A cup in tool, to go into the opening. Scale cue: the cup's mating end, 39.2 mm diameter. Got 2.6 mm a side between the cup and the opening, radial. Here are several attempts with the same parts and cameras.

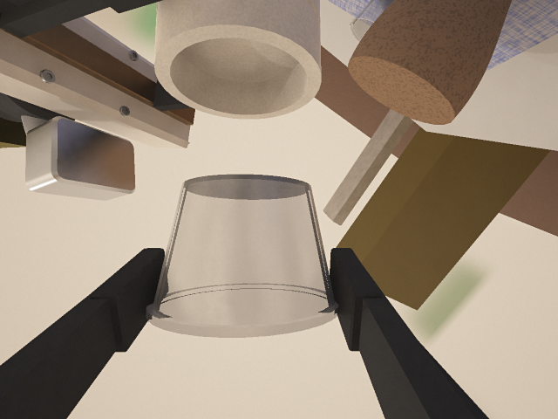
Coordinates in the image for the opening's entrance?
(241, 85)
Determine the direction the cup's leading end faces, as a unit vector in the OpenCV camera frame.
[0.00, -0.99, 0.10]

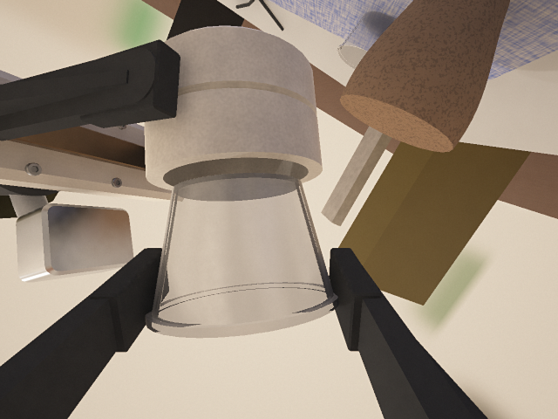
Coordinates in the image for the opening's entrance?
(238, 178)
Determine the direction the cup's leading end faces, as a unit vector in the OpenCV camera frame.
[-0.08, -0.99, 0.11]

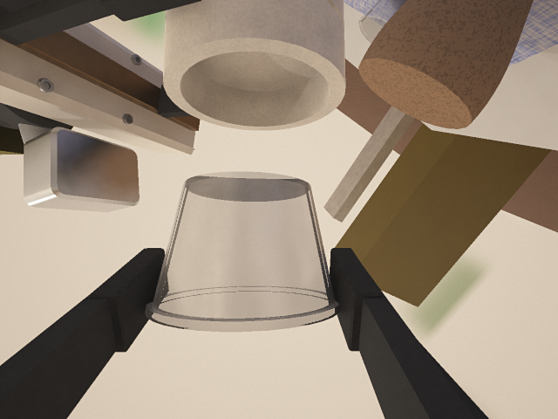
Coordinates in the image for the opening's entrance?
(256, 98)
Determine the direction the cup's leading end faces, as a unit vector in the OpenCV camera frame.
[0.00, -0.99, 0.14]

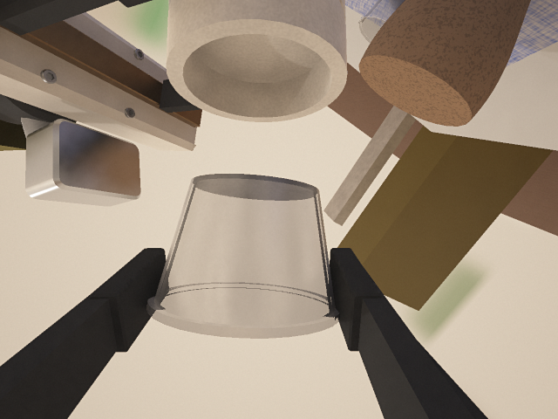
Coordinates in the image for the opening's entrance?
(258, 86)
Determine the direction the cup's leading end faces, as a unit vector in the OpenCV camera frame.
[0.07, -0.99, 0.10]

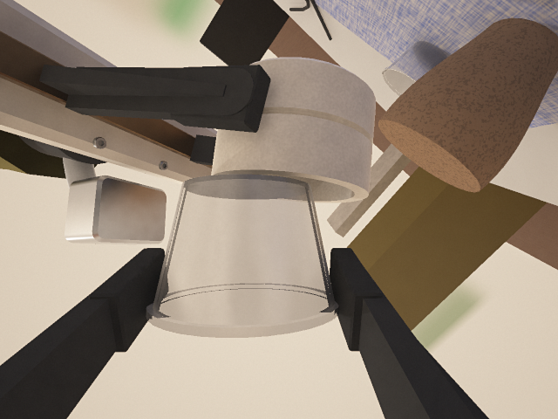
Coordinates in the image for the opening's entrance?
(288, 190)
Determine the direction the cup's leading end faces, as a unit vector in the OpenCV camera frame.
[0.00, -0.99, 0.10]

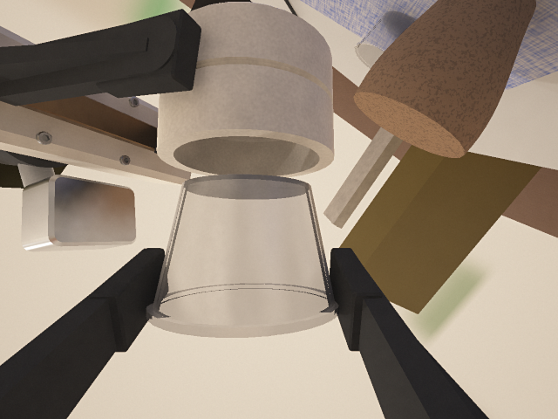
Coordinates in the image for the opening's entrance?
(248, 161)
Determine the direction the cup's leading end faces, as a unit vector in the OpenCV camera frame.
[0.00, -0.99, 0.10]

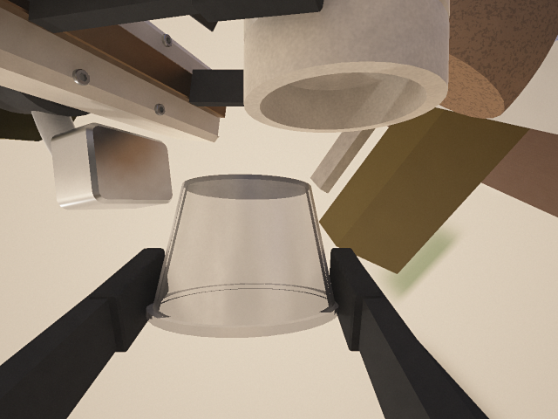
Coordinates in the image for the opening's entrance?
(338, 109)
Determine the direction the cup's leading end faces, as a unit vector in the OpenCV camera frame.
[0.00, -0.99, 0.10]

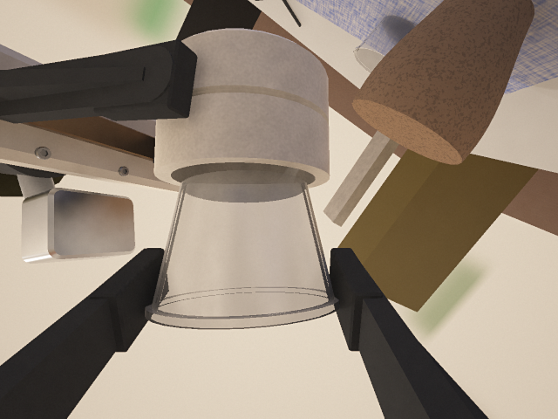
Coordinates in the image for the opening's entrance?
(245, 180)
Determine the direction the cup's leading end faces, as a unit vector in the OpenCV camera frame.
[-0.03, -0.99, 0.16]
